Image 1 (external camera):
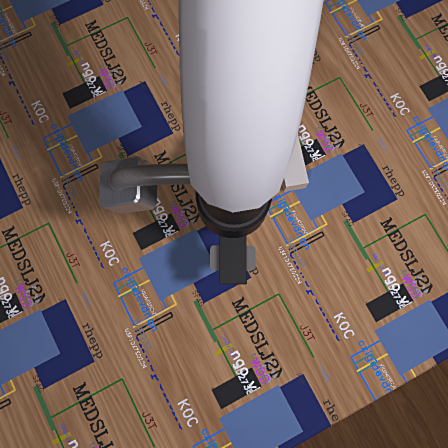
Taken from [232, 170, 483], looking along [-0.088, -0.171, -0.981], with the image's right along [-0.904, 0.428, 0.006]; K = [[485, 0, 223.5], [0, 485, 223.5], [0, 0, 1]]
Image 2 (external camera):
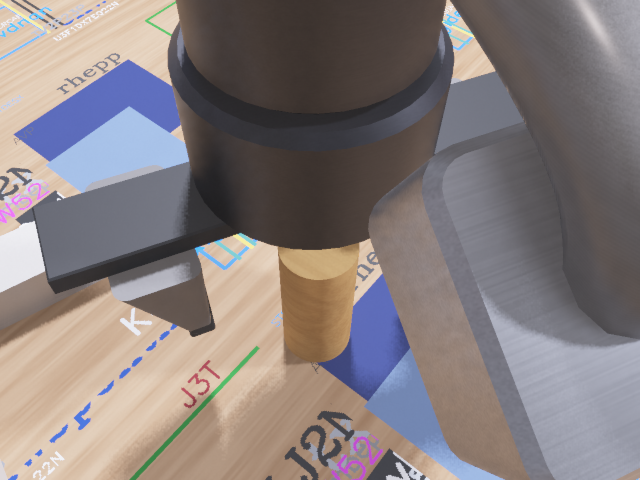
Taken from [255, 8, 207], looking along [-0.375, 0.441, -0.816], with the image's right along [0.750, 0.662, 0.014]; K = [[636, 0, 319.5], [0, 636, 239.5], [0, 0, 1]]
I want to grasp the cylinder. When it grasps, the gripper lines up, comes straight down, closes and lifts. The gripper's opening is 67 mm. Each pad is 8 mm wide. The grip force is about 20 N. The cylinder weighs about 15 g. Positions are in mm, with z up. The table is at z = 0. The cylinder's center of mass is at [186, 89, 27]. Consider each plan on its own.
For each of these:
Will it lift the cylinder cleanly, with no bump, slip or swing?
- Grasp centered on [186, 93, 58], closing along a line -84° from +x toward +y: No.
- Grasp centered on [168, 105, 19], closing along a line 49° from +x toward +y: No.
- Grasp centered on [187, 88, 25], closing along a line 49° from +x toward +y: Yes.
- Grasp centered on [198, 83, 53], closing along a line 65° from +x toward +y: No.
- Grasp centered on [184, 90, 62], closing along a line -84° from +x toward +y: No.
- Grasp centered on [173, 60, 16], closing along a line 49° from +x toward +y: No.
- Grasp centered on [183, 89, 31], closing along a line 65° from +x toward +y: Yes.
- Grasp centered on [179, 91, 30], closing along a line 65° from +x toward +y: Yes.
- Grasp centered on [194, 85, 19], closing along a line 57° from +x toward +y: Yes.
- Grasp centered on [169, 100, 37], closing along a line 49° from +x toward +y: No.
